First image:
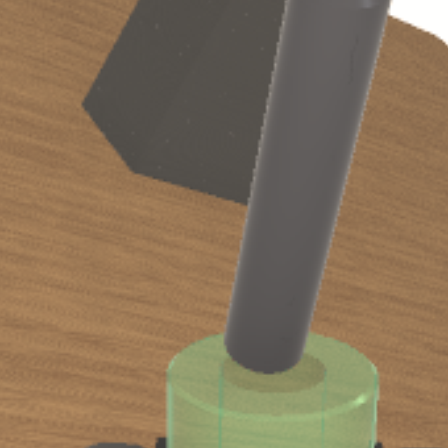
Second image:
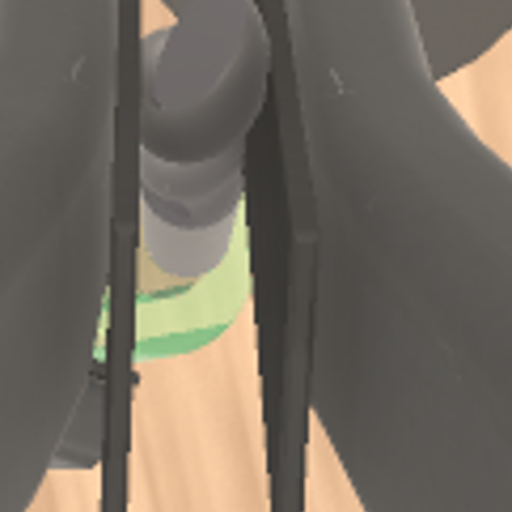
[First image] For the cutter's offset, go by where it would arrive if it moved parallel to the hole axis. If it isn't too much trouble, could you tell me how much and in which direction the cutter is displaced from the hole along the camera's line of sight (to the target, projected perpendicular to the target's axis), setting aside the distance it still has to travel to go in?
1.6 mm away from the camera
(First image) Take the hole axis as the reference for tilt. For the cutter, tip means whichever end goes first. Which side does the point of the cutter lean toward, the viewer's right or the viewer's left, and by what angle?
The viewer's left, 7°
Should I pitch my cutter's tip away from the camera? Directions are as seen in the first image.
No.
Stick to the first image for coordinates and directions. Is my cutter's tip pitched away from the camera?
Yes.
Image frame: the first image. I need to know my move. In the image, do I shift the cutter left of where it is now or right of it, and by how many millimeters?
Right of it, 0.9 mm
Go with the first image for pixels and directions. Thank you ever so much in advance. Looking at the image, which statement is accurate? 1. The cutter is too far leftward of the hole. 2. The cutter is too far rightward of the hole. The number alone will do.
1
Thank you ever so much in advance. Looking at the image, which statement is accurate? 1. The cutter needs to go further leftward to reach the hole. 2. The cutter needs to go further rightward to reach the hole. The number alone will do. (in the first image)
2
